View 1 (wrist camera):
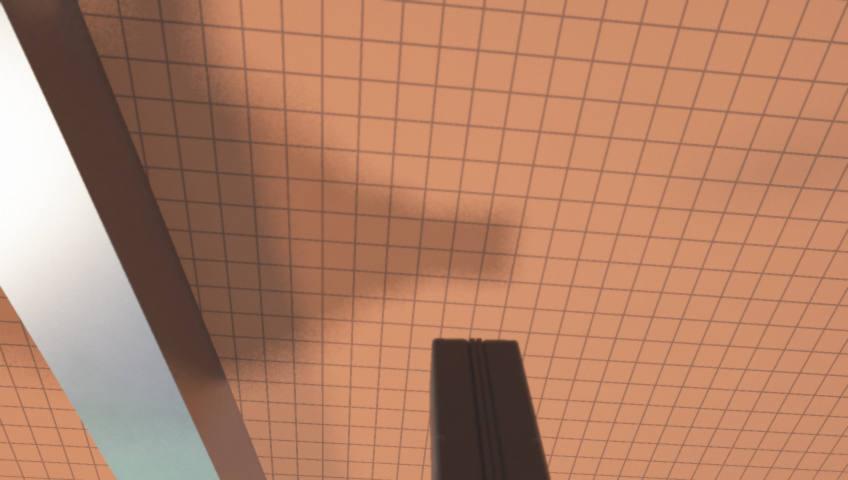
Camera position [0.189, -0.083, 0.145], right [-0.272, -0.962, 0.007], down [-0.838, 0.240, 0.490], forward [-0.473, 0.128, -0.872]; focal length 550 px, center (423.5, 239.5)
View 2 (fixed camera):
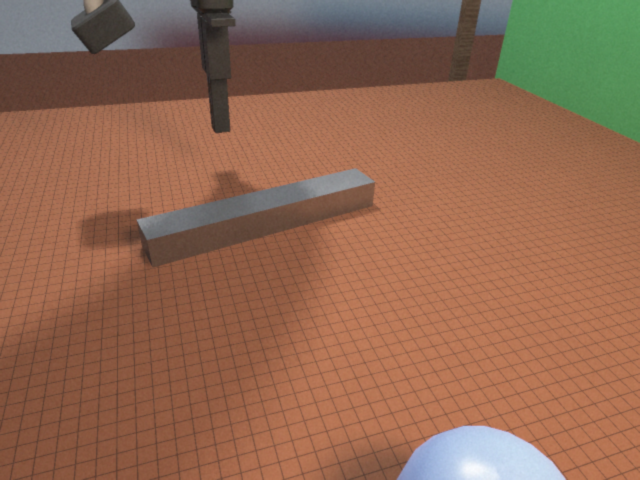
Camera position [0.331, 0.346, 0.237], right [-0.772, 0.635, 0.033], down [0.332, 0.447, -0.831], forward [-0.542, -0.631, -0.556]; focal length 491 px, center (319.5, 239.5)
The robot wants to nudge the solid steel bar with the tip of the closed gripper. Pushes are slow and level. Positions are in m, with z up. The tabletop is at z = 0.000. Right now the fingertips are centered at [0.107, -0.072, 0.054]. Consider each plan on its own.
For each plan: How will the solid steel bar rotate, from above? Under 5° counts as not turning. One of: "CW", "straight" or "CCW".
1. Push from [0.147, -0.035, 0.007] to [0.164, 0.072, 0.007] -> CCW
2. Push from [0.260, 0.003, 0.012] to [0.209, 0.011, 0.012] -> straight
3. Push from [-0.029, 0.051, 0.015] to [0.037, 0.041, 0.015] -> straight
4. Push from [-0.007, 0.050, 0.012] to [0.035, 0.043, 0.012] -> straight
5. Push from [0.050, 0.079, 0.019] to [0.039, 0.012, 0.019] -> CCW
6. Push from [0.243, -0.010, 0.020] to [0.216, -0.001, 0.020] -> straight
